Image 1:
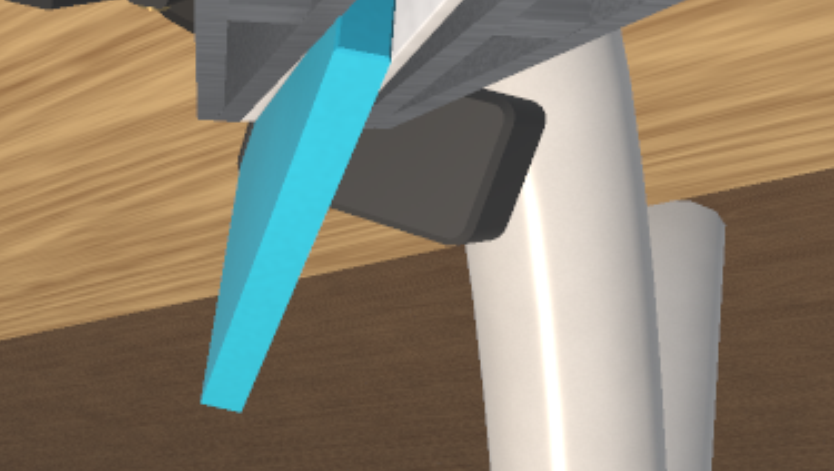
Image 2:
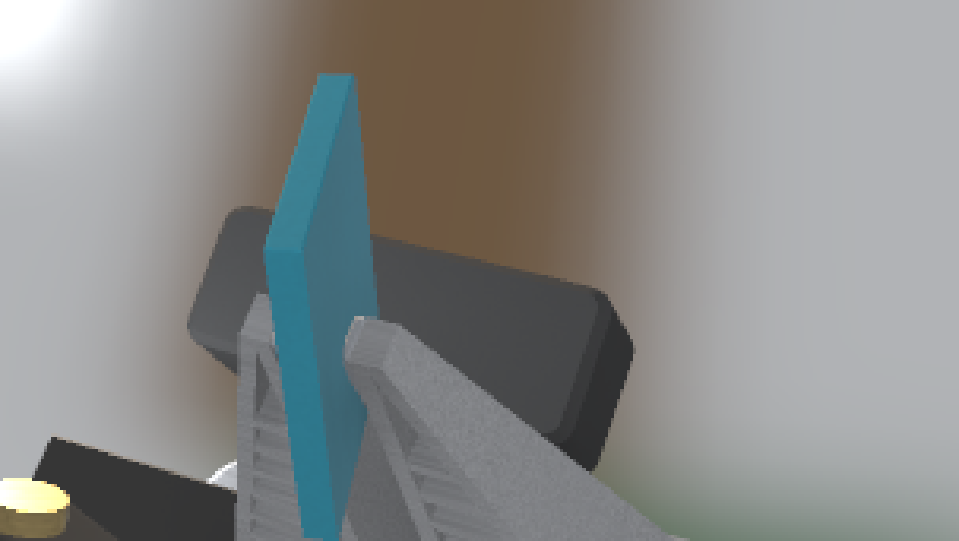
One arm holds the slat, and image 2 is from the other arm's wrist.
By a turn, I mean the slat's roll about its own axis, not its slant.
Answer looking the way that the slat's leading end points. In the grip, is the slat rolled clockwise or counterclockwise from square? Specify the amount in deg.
15 degrees clockwise
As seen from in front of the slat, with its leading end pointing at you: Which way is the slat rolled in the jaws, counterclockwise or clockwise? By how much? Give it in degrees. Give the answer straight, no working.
15 degrees counterclockwise
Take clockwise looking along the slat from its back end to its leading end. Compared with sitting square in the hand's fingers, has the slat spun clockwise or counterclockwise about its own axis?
Clockwise
